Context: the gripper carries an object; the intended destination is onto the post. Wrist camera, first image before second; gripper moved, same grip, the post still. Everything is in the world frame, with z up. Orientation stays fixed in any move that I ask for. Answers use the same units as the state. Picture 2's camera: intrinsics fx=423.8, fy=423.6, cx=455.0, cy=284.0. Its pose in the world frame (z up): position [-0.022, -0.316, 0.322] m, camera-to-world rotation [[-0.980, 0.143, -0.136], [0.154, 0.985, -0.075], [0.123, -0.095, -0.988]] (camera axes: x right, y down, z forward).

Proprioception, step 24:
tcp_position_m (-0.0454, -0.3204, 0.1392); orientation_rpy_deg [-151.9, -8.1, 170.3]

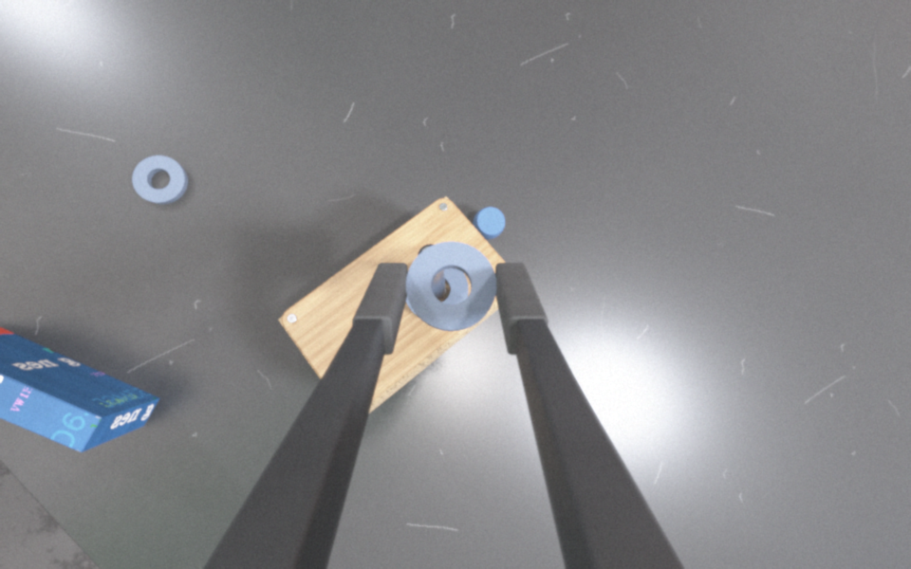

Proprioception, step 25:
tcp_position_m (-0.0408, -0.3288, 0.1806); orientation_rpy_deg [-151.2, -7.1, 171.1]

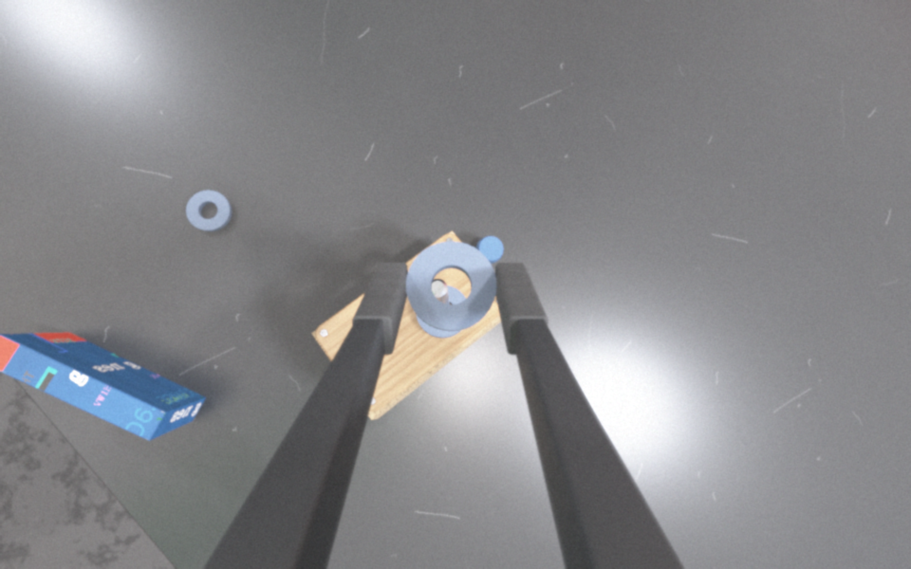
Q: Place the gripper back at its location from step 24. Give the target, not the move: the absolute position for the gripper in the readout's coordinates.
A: (-0.0454, -0.3204, 0.1392)
